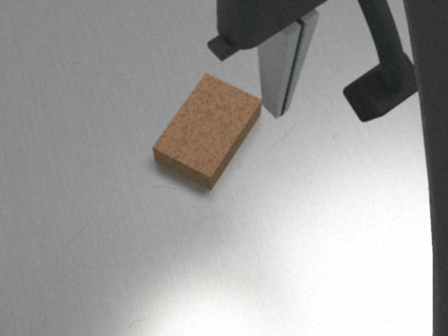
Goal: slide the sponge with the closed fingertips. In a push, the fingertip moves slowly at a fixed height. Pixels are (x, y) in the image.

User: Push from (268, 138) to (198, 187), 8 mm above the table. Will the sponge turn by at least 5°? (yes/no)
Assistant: yes
